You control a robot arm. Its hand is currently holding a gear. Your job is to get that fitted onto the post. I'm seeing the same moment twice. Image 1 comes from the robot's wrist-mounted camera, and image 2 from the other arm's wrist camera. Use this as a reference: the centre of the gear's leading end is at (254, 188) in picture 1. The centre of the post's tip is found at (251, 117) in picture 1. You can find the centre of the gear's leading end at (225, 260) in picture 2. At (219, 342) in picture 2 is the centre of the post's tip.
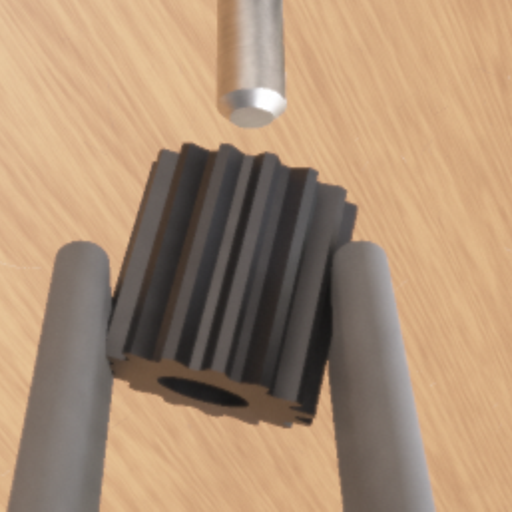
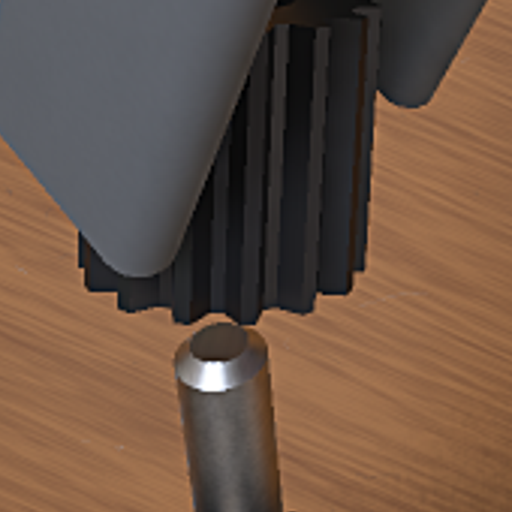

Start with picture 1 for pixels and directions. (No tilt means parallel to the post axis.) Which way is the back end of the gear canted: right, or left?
It's canted left.
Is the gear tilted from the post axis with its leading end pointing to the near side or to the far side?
Near side
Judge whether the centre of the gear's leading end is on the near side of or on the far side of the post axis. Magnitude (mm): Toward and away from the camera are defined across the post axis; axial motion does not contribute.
2.2 mm to the near side
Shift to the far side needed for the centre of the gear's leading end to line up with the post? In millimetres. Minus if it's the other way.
2.2
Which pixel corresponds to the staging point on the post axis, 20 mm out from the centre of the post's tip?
(254, 275)
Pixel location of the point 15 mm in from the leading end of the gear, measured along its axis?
(221, 317)
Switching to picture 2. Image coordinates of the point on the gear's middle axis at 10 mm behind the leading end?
(229, 148)
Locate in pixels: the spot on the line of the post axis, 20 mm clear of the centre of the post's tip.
(197, 158)
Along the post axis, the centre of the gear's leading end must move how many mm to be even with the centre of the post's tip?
10.6 mm
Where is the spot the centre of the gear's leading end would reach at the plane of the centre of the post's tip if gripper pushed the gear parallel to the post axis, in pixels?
(235, 354)
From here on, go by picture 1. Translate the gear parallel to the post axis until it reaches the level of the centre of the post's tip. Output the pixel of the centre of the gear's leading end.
(252, 108)
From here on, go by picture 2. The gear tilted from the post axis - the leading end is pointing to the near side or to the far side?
Near side
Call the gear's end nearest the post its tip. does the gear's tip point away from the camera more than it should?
no
